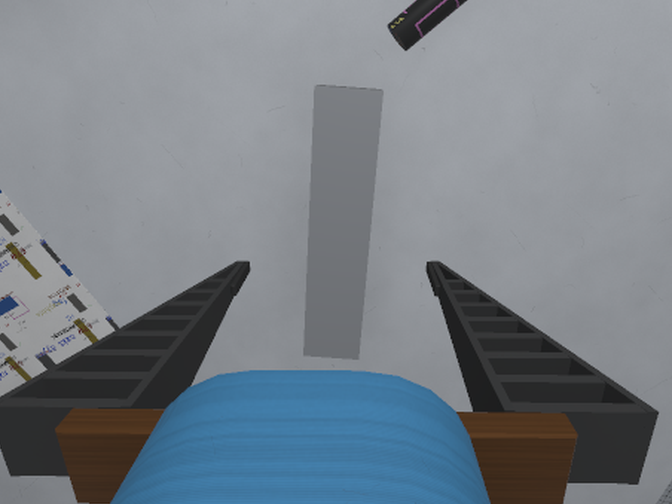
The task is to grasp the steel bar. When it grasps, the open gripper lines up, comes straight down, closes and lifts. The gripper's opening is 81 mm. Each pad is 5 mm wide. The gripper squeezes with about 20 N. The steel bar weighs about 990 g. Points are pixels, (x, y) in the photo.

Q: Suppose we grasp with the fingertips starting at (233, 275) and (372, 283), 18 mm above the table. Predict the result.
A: It swings in the fingers, since they grip too far from its center of mass.
